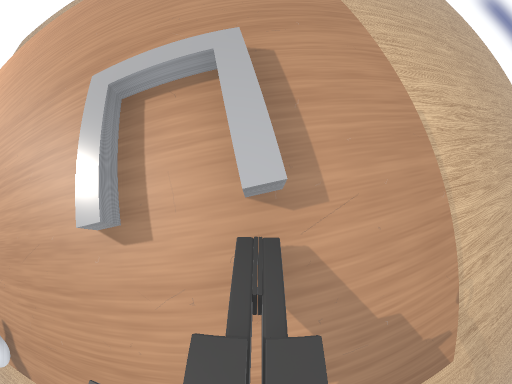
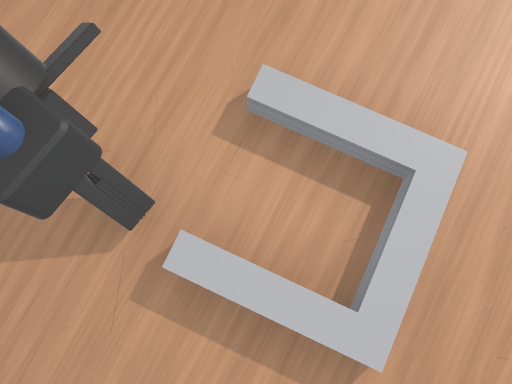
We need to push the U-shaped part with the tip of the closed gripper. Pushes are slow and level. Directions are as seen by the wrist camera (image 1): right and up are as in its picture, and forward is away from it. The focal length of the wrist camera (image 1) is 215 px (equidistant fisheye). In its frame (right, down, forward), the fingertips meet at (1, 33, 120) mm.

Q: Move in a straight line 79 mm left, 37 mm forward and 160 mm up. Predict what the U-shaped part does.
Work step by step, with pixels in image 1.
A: The push goes from (258, 249) to (170, 52).
In image 1, it goes mostly up.
The center of mass is at (161, 100).
The push's line passes right of the center of mass.
Pushing up, right of the center of mass, turns it counterclockwise.
Answer: It slides, and turns counterclockwise by about 10° (seen from above).
